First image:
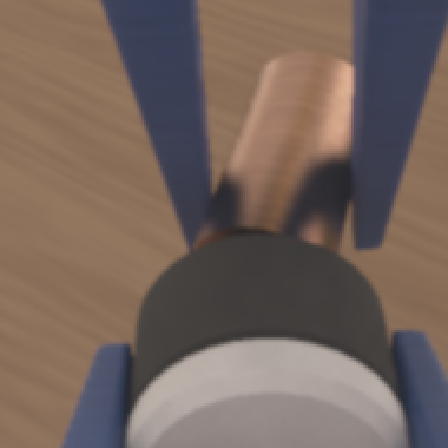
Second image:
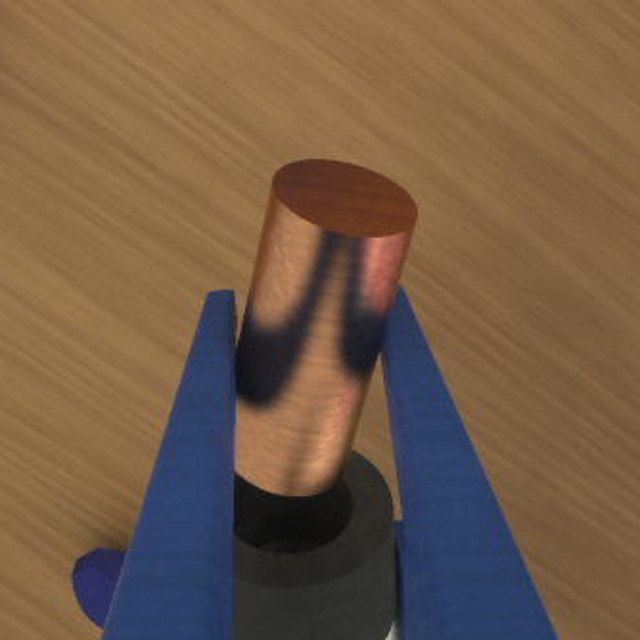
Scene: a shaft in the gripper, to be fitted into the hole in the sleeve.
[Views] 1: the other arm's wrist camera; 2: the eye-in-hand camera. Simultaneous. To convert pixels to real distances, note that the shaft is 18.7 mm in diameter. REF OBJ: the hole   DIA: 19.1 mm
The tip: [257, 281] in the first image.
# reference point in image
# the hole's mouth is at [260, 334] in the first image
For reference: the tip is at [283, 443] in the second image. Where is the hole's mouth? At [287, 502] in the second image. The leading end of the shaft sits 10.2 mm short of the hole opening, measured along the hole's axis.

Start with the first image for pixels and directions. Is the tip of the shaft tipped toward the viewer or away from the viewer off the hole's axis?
away
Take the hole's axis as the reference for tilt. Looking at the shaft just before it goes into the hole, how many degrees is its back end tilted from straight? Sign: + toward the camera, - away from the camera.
+5°
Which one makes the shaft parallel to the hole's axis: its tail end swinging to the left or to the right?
left
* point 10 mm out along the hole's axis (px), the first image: [257, 282]
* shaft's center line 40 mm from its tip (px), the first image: [310, 105]
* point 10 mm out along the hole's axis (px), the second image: [283, 445]
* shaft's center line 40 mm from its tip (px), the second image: [342, 203]
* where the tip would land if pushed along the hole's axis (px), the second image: [287, 502]
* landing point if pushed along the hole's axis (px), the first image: [260, 334]
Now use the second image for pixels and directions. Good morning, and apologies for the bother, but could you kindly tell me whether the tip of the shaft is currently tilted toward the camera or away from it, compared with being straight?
Away
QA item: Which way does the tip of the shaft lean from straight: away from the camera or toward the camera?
The tip leans 6° away from the camera.
